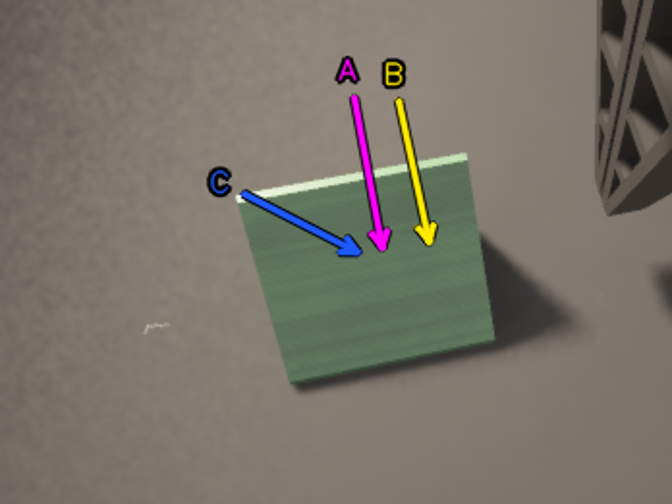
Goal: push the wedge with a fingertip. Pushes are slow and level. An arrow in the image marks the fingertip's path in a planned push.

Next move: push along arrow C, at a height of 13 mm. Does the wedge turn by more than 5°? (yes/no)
yes
